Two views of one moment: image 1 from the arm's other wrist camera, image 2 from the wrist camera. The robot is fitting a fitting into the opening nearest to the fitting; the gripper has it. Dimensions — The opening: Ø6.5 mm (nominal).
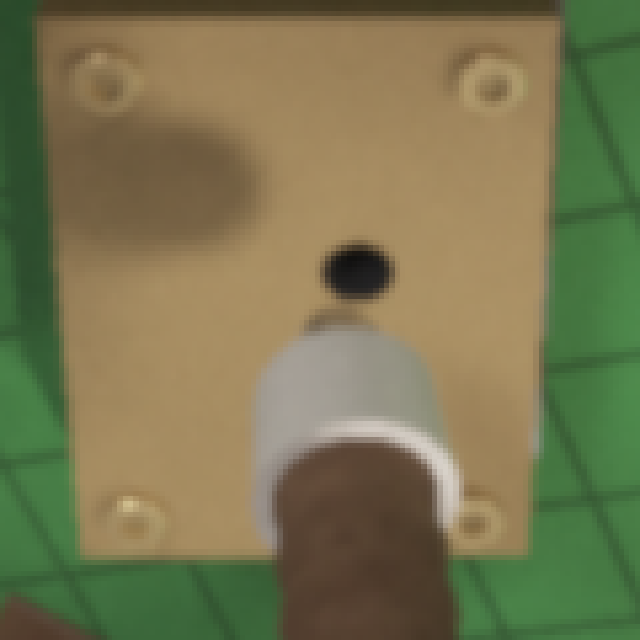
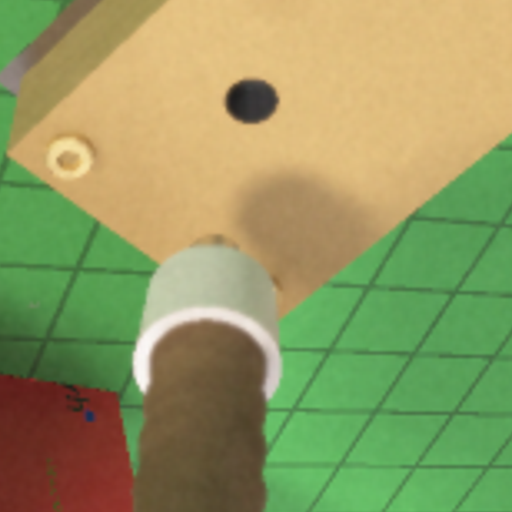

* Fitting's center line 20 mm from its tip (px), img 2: (206, 378)
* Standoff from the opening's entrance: 19.4 mm

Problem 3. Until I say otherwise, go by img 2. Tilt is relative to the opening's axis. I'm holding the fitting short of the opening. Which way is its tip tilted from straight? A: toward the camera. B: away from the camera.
B

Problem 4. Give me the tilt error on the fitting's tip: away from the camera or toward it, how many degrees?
Away from the camera, 4°
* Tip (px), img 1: (337, 334)
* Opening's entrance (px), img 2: (251, 101)
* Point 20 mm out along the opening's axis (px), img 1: (358, 422)
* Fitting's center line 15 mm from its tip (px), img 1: (352, 467)
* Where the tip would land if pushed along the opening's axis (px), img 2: (213, 151)
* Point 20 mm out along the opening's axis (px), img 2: (257, 205)

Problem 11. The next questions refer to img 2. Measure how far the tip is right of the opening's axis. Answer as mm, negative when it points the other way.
-4.8

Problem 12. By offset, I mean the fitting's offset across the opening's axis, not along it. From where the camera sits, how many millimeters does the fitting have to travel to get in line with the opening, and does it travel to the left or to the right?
4.8 mm, to the right
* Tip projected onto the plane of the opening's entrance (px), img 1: (339, 194)

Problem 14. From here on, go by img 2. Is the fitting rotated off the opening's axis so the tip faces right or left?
Right

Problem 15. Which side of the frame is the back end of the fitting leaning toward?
Left
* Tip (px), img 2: (214, 255)

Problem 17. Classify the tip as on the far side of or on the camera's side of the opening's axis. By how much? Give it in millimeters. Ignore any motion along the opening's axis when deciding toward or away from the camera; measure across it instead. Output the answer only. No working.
7.1 mm to the far side

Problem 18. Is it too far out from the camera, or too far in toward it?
Too far out from the camera, 7.1 mm.
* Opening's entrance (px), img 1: (357, 273)
